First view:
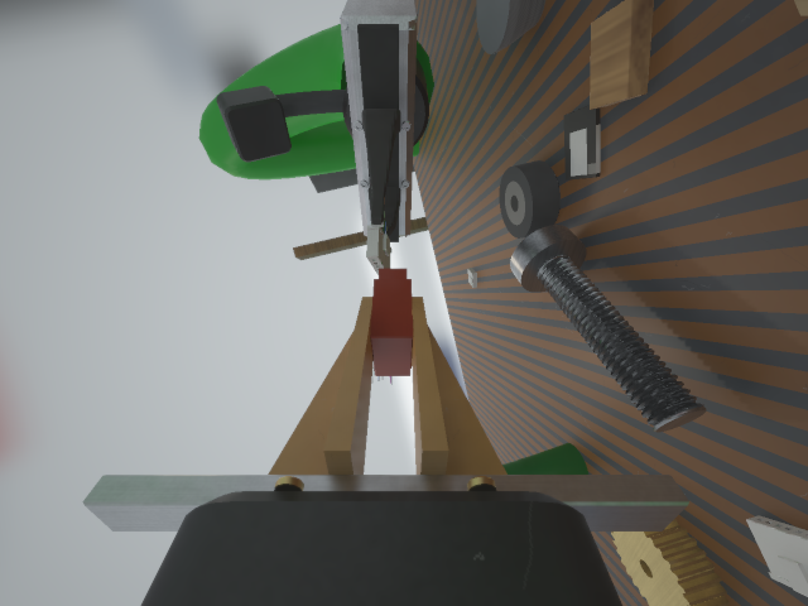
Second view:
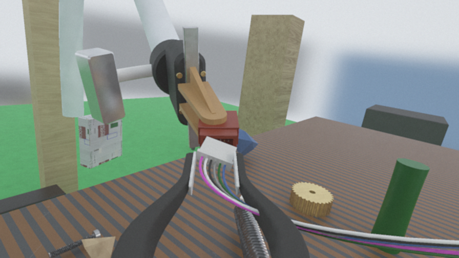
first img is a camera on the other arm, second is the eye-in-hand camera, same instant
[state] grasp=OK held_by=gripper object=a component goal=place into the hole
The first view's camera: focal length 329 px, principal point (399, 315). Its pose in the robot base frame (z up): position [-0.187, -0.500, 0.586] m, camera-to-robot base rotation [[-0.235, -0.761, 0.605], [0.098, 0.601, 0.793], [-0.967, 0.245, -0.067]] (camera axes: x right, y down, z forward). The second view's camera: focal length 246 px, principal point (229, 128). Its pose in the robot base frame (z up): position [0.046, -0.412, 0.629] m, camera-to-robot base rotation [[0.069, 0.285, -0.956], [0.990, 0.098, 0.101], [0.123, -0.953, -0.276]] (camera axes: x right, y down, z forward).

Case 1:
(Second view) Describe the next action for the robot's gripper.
Tilt the component's back end 15° right, pivoting on its leading end. Turn it 14° counterclockwise, as seen from its back end. Move the component 1.4 mm left and 6.4 mm farther from the camera. Then slide it straight in.

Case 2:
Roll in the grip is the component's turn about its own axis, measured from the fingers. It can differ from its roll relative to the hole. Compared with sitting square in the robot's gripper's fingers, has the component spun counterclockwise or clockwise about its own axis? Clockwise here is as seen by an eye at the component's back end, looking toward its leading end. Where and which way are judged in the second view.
Clockwise
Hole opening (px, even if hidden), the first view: (393, 288)
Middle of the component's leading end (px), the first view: (378, 267)
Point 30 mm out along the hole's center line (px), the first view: (394, 239)
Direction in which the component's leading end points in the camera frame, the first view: [-0.01, 0.92, -0.38]
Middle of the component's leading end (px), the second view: (220, 145)
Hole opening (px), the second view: (218, 142)
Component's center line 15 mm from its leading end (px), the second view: (213, 160)
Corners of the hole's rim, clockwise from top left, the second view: (203, 138), (233, 138), (232, 145), (203, 145)
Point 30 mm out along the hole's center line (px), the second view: (218, 173)
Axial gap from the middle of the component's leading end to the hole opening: 12.8 mm
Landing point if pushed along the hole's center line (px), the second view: (220, 133)
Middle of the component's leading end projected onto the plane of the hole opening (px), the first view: (377, 290)

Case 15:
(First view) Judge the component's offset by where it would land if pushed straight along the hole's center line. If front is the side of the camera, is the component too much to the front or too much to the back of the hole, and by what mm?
Too much to the back, 1.6 mm.

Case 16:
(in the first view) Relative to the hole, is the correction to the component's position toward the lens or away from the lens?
Toward the lens

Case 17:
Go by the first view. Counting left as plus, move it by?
-6.4 mm

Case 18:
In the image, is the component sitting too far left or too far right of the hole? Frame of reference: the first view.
Left
